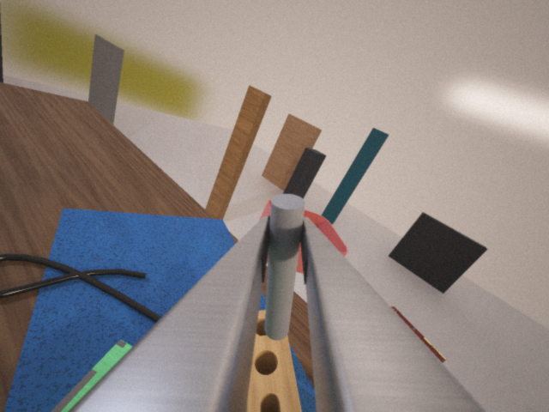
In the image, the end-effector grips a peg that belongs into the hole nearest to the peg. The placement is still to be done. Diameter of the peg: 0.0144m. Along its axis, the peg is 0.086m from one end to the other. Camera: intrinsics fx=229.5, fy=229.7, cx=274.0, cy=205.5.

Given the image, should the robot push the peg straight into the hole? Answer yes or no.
No. Swing the peg's back end 3 degrees to the left, pivoting on its tip. Shift the peg 7.0 mm to the left and 0.7 mm further from the camera. Then slide it straight in.
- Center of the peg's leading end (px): (276, 328)
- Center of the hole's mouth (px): (266, 362)
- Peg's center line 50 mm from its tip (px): (282, 265)
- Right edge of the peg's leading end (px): (288, 328)
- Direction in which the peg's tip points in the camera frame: [-0.05, 0.88, 0.47]
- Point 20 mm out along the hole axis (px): (265, 344)
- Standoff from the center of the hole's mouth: 36.2 mm
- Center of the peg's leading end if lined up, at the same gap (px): (264, 327)
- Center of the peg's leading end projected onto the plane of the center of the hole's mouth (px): (276, 362)
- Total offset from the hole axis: 7.0 mm
